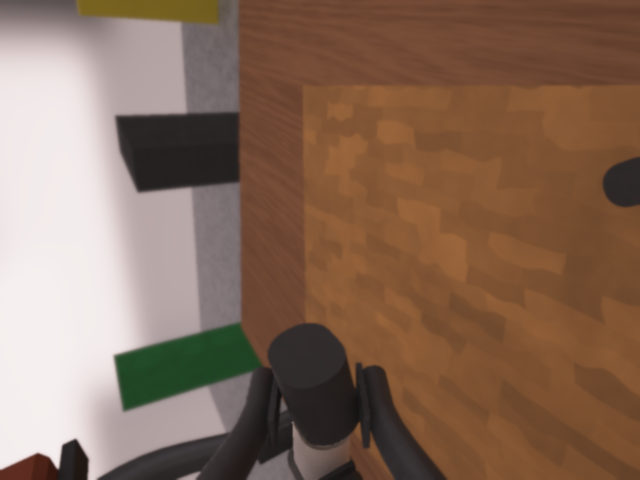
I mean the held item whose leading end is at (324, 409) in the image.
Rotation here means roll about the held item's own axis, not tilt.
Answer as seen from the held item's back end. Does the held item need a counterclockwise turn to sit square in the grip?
no
